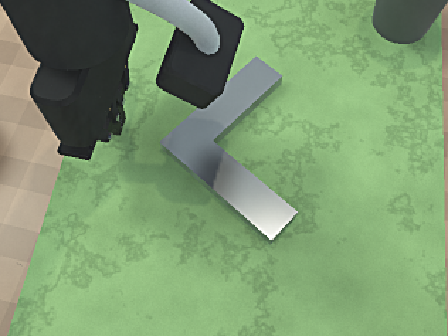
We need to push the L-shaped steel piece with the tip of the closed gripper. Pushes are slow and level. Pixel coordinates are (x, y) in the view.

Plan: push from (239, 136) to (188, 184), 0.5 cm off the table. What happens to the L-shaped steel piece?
It slides along with almost no turn.
